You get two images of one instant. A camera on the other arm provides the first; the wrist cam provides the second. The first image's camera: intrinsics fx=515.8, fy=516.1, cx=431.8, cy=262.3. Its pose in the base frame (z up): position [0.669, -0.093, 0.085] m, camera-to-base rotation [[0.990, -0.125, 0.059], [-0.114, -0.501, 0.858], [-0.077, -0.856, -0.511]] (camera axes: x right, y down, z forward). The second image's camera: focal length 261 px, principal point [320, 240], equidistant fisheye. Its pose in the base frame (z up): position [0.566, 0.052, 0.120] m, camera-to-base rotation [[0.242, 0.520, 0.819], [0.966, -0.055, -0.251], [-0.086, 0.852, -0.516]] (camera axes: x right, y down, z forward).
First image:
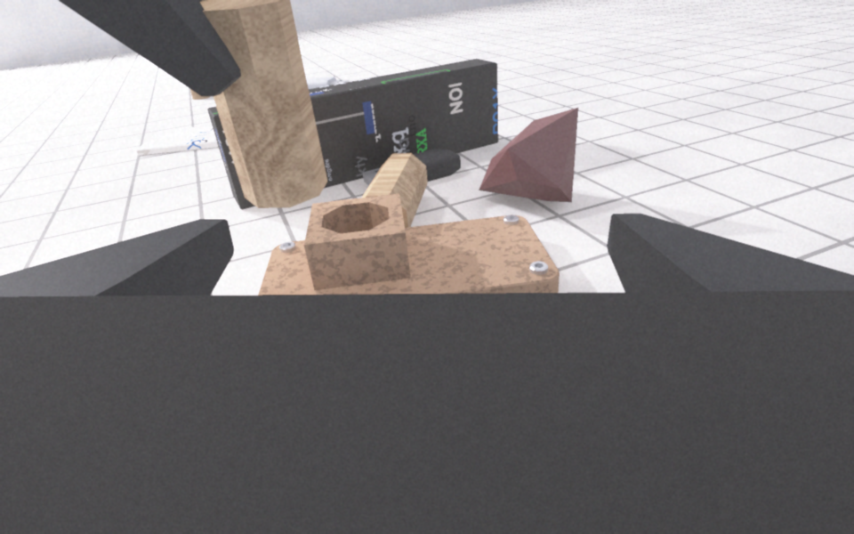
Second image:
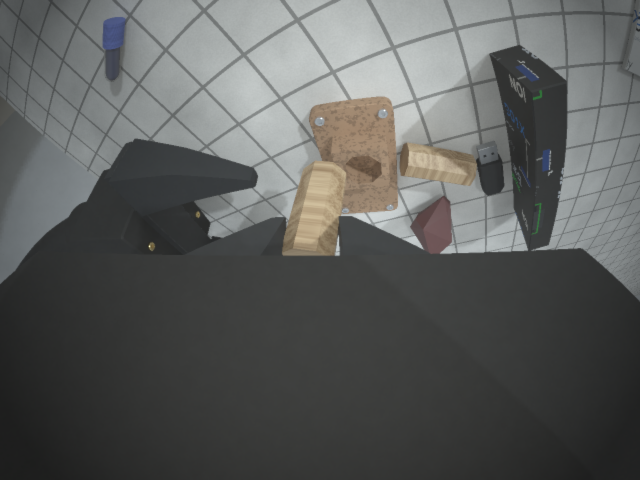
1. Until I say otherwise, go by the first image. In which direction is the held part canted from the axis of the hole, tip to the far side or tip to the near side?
Far side

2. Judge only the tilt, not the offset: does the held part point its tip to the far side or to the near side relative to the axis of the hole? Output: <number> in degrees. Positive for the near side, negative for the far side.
-4

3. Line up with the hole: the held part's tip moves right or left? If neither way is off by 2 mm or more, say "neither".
Right

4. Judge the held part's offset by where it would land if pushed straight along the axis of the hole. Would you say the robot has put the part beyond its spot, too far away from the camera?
No
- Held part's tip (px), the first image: [286, 189]
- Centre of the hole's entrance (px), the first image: [355, 217]
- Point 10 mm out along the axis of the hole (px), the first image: [350, 184]
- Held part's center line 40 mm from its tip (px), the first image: [240, 8]
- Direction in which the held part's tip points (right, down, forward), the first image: [0.07, 0.81, 0.58]
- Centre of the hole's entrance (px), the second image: [362, 170]
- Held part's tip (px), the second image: [324, 176]
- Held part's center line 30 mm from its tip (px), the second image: [312, 234]
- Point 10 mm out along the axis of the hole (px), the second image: [363, 184]
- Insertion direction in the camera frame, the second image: [0.09, -0.85, 0.52]
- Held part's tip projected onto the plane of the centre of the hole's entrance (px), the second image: [327, 152]
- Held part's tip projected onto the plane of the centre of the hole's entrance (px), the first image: [300, 248]

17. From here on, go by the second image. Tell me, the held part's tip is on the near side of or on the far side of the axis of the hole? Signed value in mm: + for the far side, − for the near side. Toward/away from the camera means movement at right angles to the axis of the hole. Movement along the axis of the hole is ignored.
-11

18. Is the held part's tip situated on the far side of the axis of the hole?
No
